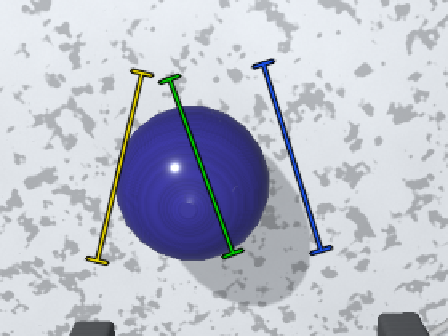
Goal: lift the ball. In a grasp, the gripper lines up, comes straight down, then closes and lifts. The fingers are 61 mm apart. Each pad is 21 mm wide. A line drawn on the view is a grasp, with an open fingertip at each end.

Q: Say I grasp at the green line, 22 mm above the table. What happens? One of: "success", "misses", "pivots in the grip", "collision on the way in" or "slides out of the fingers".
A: success
